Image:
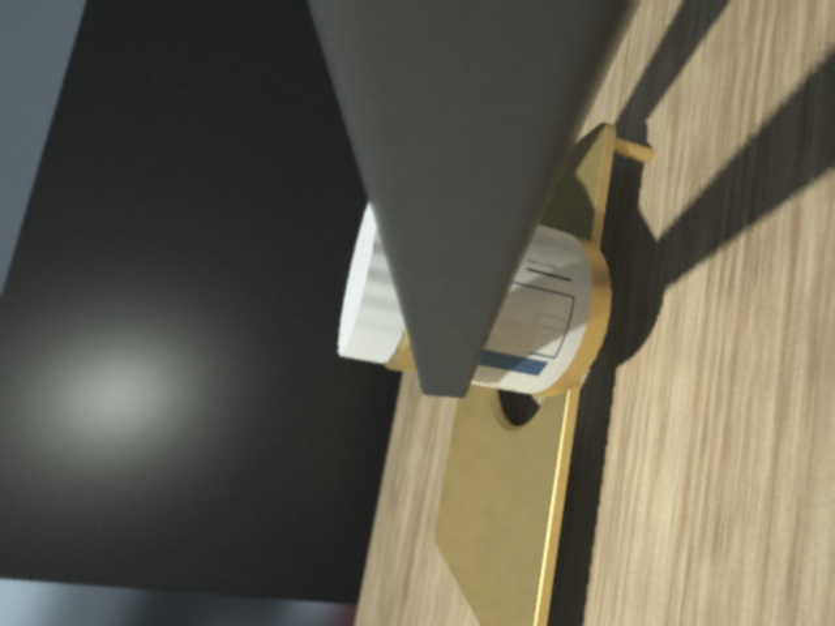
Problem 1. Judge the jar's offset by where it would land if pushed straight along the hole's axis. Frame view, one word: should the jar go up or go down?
down

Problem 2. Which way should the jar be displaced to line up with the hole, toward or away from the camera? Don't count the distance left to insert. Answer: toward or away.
away

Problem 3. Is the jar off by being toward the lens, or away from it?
Toward the lens, 30.5 mm.

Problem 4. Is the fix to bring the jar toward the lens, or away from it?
Away from the lens, 30.5 mm.

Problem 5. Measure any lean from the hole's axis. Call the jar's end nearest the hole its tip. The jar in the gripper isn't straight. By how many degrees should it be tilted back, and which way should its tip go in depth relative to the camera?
3.6°, tip toward the camera

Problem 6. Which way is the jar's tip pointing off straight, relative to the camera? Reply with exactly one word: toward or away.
away
